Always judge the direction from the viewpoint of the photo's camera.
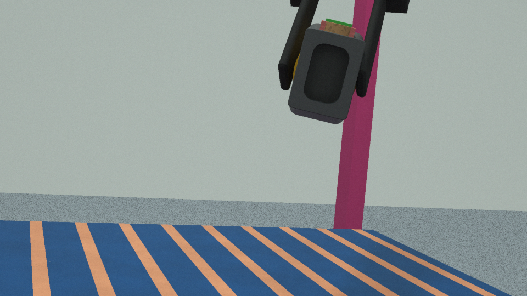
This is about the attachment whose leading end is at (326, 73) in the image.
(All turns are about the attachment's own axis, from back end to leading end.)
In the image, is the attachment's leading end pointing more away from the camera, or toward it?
toward
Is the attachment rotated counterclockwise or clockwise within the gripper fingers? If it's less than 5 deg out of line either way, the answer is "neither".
clockwise
